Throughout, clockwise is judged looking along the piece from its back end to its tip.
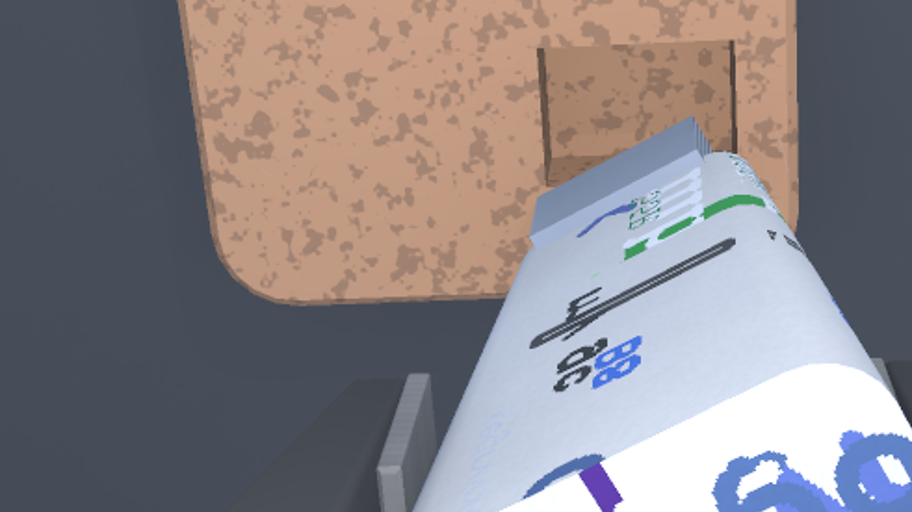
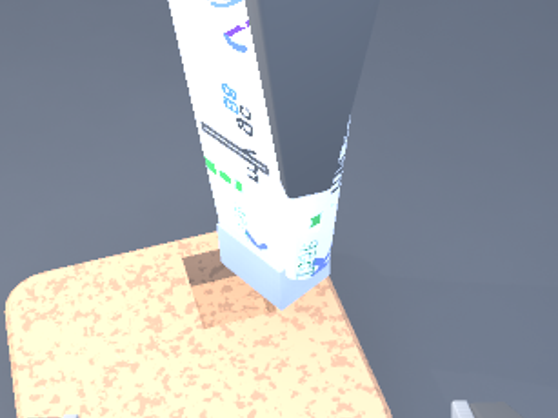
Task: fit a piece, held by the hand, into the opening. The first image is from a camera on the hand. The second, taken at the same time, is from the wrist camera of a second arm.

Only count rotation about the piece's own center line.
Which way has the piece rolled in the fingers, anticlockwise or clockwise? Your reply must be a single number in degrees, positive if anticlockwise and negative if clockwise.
27
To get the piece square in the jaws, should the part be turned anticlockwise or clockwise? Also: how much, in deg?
clockwise, 27°
